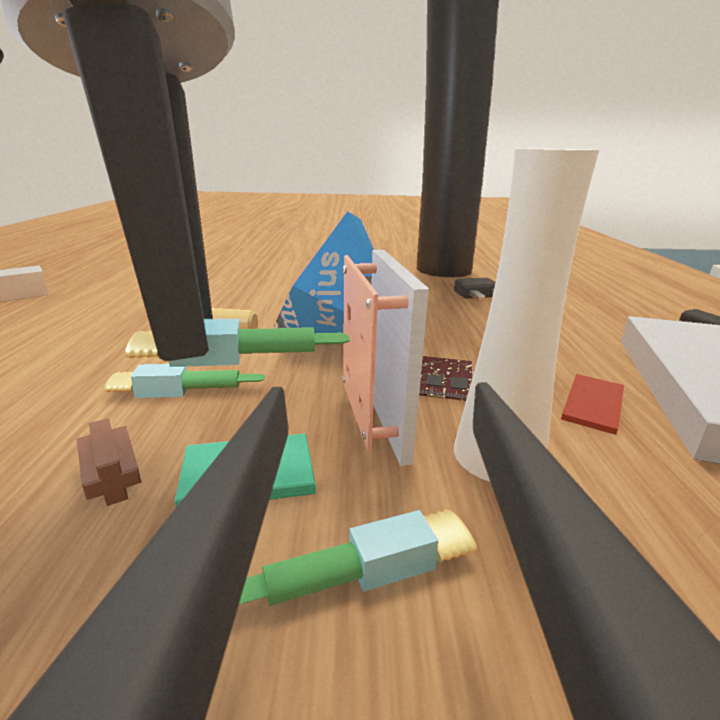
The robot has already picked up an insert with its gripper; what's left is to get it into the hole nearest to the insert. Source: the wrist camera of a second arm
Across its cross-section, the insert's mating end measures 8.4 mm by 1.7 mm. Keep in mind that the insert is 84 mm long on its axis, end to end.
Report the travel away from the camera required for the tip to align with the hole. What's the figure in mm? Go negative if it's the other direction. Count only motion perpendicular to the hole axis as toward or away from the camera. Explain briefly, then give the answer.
Tip at [349, 338], hole at [362, 339]
Gap along the axis ≈ 6.4 mm
Pushed straight in, it lands at [364, 337]
Its miss has a component of 1.9 px nearer to the camera
Scale that way ≈ 0.49 px/mm
Offset = 1.9 / 0.49 = 3.9 mm
Answer: 3.9

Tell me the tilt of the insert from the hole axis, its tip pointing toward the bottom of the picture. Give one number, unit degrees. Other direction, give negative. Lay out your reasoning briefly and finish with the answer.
Tip at [349, 338]
50 mm back along its center line: [224, 341]
If it were straight, that would be at [224, 346]
The difference has a component of 4.3 px toward the top of the picture
At about 2.54 px/mm, that's 4.3 / 2.54 = 1.7 mm
Its tail end leans asin(1.7 / 50) = 2° that way, so its tip points toward the bottom of the picture
Answer: 2

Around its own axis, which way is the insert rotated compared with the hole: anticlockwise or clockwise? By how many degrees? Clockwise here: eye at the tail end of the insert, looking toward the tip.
3° clockwise

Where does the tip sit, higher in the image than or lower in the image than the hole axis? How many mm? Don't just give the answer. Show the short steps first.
Tip at [349, 338], hole at [362, 339]
Gap along the axis ≈ 6.4 mm
Pushed straight in, it lands at [364, 337]
Its miss has a component of 2.0 px toward the top of the picture
Scale that way ≈ 2.38 px/mm
Offset = 2.0 / 2.38 = 0.8 mm
Answer: 0.8 mm higher

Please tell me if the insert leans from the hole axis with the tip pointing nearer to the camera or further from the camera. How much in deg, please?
1° nearer

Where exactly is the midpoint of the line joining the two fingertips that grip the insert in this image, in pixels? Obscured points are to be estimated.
[190, 355]

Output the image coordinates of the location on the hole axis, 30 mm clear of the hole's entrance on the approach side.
[291, 344]

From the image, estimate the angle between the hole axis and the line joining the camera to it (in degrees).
78

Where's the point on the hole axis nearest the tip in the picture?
[347, 340]
